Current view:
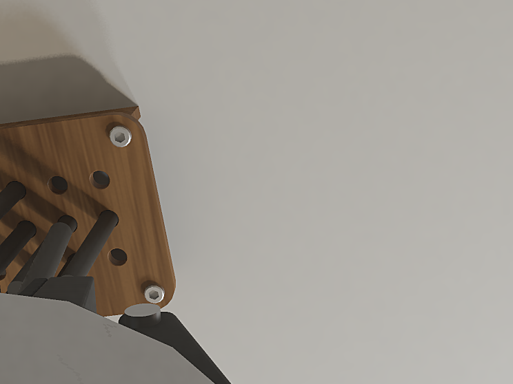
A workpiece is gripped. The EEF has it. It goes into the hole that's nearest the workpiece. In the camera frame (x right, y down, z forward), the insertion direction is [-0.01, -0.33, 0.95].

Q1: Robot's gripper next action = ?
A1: Swing the workpiece's rear end 7 degrees left, pivoting on its tip. Move the workpiece 1 mm right and 1 mm up in the image. Then guide it straight in.
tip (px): [60, 232]
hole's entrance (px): [99, 179]
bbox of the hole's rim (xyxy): [90, 170, 109, 188]
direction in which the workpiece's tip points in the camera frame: [-0.12, -0.31, 0.94]
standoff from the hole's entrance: 32 mm
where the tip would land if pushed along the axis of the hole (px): [97, 182]
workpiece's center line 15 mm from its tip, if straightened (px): [37, 262]
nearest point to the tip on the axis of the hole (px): [62, 229]
